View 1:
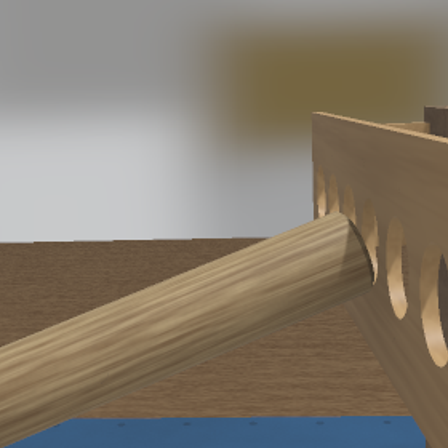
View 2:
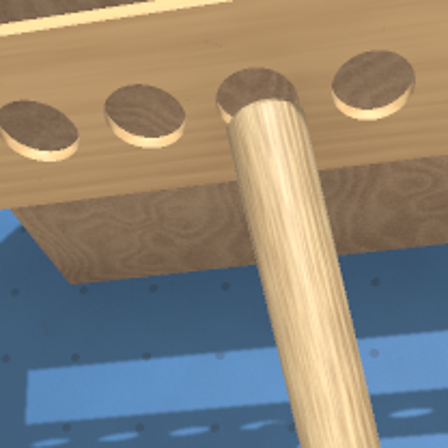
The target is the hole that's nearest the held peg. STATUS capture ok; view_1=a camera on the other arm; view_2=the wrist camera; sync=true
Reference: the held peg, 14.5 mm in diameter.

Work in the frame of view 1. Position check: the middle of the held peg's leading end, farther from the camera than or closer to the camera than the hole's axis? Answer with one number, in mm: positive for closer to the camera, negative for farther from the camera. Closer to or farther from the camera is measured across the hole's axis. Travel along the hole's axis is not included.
0.7
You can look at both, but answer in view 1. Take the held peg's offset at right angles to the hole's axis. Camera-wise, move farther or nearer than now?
Farther
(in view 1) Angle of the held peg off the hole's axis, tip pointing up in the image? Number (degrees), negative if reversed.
19.9
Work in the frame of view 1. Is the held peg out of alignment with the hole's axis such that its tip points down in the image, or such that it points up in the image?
up
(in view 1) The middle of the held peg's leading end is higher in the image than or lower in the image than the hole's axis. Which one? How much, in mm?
lower, 1.3 mm
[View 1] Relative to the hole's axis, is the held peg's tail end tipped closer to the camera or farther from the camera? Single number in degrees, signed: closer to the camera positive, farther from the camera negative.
5.7
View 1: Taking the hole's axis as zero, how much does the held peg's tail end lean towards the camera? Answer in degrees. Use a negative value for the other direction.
5.7
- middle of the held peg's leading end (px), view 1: (357, 249)
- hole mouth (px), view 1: (369, 241)
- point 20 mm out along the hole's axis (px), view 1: (251, 245)
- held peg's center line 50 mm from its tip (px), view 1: (73, 367)
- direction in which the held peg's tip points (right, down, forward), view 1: [0.92, -0.36, 0.15]
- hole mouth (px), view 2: (257, 102)
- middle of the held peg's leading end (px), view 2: (263, 117)
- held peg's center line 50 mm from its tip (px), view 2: (327, 391)
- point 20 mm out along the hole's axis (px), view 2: (260, 199)
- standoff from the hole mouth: 2.3 mm
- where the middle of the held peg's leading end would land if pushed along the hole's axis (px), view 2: (263, 106)
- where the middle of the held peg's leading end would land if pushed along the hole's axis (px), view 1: (370, 248)
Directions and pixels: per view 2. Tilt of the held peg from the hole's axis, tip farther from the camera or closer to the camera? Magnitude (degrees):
closer, 17.1 degrees
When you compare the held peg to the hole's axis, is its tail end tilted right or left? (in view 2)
right
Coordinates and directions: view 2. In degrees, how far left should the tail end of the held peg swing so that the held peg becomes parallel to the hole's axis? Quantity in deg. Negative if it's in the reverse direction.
11.6
